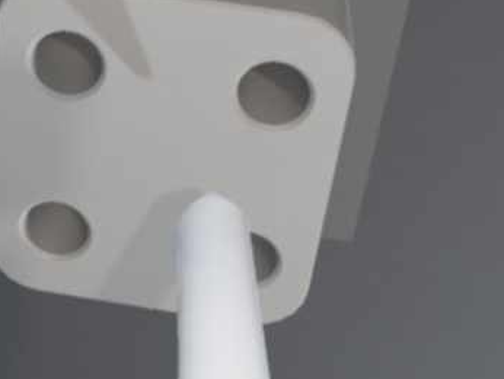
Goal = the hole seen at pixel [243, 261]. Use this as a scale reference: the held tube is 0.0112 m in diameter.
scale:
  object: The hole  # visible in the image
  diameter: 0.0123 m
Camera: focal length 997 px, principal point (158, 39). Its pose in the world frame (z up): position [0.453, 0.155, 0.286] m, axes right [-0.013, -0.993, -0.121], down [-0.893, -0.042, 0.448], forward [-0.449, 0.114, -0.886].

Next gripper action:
Swing the held tube's tail end 6° left and 7° away from the camera, pivoting on its leading end. Move the held tube 6.8 mm right and 19.9 mm away from the camera. Then slide it straight in.
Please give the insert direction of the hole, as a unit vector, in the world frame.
[0.00, 0.00, -1.00]
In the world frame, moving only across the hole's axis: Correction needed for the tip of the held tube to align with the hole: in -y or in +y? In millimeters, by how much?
5.6 mm -y
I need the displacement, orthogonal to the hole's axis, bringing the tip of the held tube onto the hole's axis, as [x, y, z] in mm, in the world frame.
[-20.2, -5.6, 0.0]
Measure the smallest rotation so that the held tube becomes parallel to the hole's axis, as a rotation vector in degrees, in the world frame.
[-6, -7, 0]
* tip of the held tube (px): (210, 198)
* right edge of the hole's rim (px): (277, 265)
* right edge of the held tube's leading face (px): (219, 198)
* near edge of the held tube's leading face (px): (211, 190)
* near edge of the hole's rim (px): (246, 234)
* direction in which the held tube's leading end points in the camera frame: [0.01, -0.34, 0.94]
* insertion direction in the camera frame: [0.12, -0.45, 0.89]
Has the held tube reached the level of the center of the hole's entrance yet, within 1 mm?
no
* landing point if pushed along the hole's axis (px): (214, 166)
